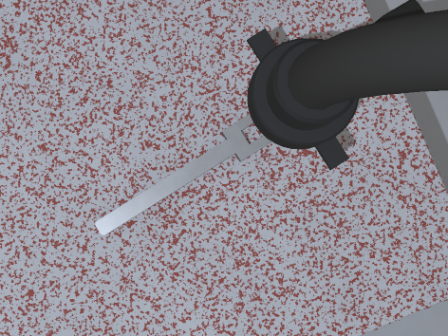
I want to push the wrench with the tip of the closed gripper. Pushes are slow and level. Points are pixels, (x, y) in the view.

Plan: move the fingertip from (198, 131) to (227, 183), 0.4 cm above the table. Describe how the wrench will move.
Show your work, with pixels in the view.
In the view, it goes mostly down.
The center of mass is at (188, 173).
The push's line passes right of the center of mass.
Pushing down, right of the center of mass, turns it clockwise.
Answer: It slides, and turns clockwise by about 25° (seen from above).
